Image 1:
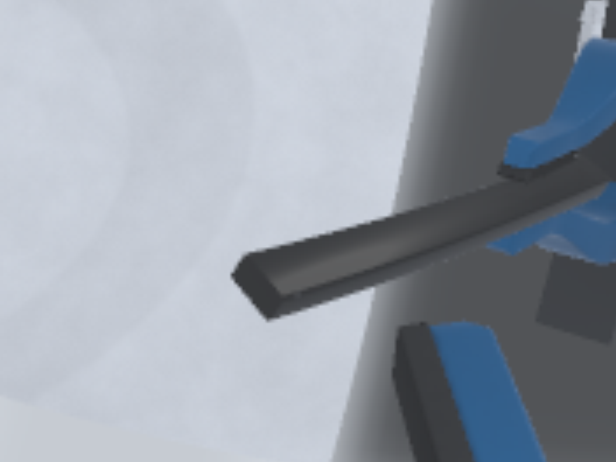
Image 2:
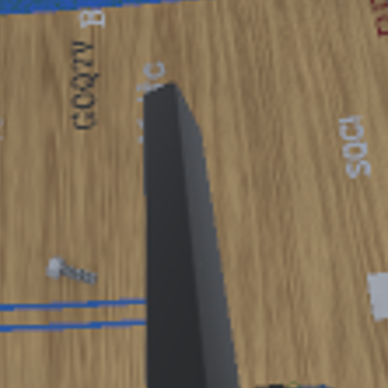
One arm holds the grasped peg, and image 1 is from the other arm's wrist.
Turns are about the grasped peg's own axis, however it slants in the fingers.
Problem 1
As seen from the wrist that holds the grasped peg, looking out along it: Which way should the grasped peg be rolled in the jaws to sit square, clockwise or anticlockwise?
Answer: clockwise
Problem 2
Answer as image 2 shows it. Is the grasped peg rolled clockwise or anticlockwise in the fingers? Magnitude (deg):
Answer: 23° anticlockwise
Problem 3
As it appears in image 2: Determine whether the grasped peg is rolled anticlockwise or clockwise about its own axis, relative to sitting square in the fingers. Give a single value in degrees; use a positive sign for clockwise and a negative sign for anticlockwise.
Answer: -23
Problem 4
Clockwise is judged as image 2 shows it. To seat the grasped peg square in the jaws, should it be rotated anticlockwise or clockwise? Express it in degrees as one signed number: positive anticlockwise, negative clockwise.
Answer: -23
